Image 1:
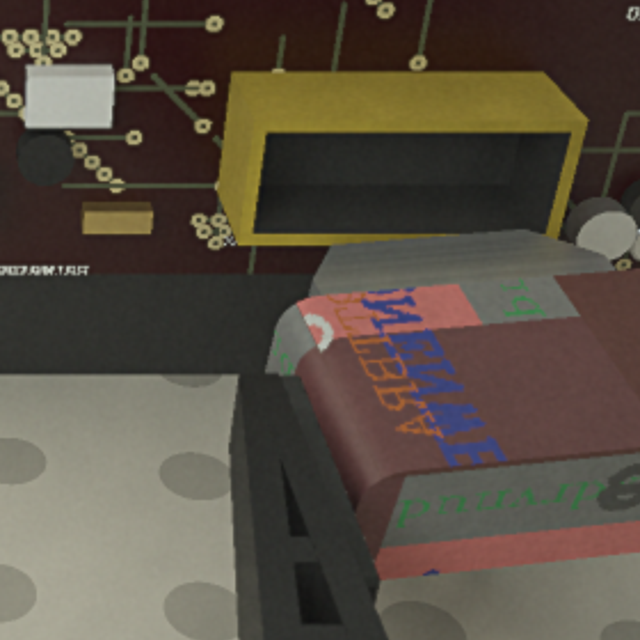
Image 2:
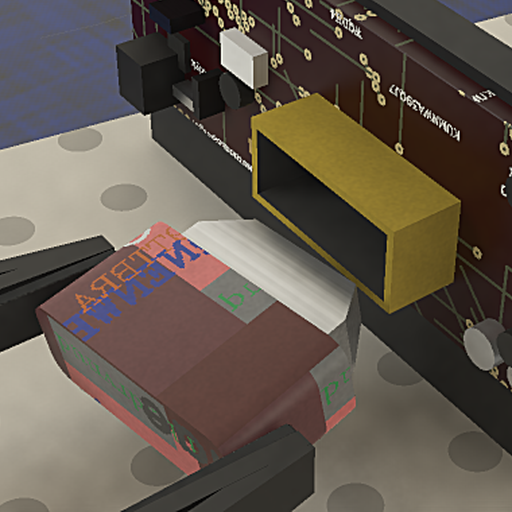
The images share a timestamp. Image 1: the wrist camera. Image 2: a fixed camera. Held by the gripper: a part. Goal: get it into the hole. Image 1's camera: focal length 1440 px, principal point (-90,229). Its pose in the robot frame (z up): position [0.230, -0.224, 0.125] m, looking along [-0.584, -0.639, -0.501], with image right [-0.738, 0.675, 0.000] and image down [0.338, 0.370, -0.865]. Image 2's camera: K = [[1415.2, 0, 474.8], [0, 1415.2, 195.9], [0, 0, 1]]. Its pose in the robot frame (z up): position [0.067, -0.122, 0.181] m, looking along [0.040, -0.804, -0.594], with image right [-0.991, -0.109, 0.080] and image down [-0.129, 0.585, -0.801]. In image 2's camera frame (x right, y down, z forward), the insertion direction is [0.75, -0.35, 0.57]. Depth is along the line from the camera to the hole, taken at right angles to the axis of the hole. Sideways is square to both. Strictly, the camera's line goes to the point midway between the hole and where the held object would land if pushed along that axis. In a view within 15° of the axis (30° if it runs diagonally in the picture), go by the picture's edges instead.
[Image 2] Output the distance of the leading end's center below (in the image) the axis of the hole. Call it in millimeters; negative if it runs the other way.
+7
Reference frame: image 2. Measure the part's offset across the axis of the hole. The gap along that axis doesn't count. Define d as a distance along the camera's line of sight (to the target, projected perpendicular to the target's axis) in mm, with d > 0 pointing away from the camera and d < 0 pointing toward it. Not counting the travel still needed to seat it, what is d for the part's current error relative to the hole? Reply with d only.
5
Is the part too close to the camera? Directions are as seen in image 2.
No.
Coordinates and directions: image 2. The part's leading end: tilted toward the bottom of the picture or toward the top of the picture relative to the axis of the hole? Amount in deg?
Up, 13°
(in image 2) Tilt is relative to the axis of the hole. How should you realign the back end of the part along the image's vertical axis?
Tilt it up
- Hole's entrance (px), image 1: (408,184)
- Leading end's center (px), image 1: (420,265)
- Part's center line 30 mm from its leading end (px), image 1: (549,479)
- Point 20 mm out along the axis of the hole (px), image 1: (471,283)
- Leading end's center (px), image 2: (307,269)
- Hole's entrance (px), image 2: (318,213)
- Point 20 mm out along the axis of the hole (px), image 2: (204,262)
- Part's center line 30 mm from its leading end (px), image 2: (154,391)
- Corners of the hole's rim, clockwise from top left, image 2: (256,128), (387,234), (383,301), (257,193)
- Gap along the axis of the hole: 3 mm
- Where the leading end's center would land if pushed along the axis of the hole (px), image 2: (324,261)
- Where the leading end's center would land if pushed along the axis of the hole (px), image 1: (411,250)
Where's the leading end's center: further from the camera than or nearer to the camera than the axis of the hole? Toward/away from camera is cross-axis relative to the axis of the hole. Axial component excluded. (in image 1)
Further
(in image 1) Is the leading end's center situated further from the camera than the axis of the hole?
Yes
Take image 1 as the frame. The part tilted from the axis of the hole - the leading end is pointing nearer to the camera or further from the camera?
Nearer
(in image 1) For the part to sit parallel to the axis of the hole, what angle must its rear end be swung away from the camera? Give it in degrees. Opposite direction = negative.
-13
